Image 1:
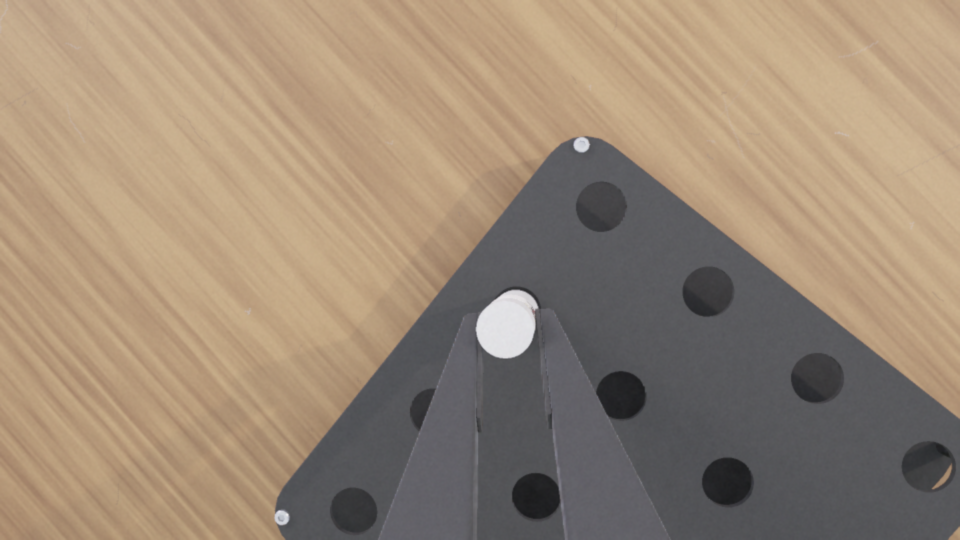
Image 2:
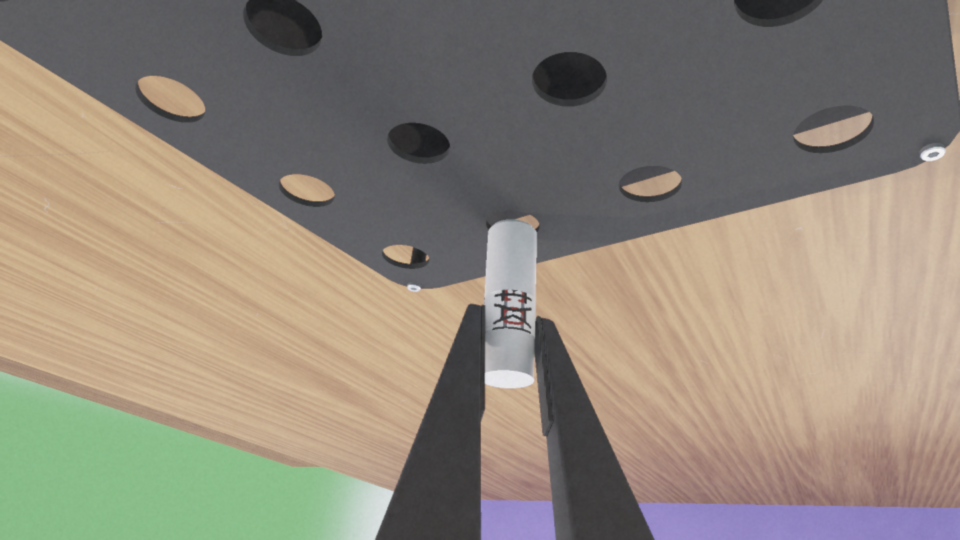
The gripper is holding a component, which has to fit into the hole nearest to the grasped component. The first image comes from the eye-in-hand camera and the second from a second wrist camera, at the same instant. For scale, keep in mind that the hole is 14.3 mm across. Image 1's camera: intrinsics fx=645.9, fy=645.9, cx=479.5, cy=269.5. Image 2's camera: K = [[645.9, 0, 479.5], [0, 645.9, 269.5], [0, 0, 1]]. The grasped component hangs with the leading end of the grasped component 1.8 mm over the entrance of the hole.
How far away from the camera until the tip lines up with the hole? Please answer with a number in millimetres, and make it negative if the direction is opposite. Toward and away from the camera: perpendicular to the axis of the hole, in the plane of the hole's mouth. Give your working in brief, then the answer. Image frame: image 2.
Tip at (512, 230), hole at (512, 225)
Gap along the axis ≈ 1.8 mm
Pushed straight in, it lands at (513, 225)
Its miss has a component of 0.3 px closer to the camera
Scale that way ≈ 2.02 px/mm
Offset = 0.3 / 2.02 = 0.1 mm
Answer: 0.1

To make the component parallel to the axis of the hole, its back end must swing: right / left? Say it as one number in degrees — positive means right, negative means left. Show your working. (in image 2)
Tip at (512, 230)
30 mm back along its center line: (508, 337)
If it were straight, that would be at (503, 336)
The difference has a component of 4.8 px right
At about 4.15 px/mm, that's 4.8 / 4.15 = 1.2 mm
Its back end leans asin(1.2 / 30) = 2° that way, so its tip points left
Answer: -2

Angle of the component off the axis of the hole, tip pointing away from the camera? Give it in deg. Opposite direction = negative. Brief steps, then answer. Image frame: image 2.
Tip at (512, 230)
30 mm back along its center line: (508, 337)
If it were straight, that would be at (503, 336)
The difference has a component of 0.2 px farther from the camera
At about 1.58 px/mm, that's 0.2 / 1.58 = 0.1 mm
Its back end leans asin(0.1 / 30) = 0° that way
Answer: 0
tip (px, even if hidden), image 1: (516, 312)
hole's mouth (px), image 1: (516, 311)
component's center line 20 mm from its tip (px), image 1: (511, 319)
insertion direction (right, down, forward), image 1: [0.08, -0.02, 1.00]
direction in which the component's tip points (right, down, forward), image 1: [0.12, -0.03, 0.99]
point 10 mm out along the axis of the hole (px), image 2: (509, 258)
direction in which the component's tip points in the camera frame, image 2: [0.06, -0.88, 0.47]
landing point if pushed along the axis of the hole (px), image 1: (516, 311)
